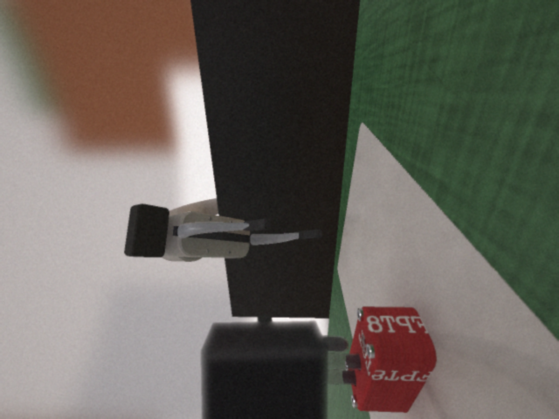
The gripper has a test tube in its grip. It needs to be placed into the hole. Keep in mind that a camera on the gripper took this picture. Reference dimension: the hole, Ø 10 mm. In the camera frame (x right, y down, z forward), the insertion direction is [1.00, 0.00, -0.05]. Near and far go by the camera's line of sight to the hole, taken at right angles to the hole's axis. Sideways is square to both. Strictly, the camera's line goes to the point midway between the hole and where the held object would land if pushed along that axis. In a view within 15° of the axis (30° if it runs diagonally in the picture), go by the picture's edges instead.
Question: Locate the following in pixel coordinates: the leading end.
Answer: [348, 344]
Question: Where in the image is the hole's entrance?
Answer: [363, 343]
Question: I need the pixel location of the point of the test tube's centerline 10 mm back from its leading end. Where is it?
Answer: [330, 343]
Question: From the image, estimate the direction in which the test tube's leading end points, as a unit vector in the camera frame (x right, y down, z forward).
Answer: [1.00, 0.02, -0.06]
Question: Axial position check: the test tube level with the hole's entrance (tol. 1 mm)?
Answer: no
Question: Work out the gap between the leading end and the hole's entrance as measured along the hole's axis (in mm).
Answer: 8.8
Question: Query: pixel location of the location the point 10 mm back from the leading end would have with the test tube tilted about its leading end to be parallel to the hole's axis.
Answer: [330, 344]
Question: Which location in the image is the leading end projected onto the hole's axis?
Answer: [347, 343]
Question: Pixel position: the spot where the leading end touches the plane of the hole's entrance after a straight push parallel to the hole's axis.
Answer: [364, 345]
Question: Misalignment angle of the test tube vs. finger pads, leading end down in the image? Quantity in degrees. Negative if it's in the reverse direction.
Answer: 2
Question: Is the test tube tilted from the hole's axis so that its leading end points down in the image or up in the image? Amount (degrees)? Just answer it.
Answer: 2° down
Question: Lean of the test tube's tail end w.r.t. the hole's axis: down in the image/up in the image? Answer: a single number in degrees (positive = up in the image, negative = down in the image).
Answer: 2
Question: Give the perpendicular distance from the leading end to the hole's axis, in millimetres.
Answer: 1.4
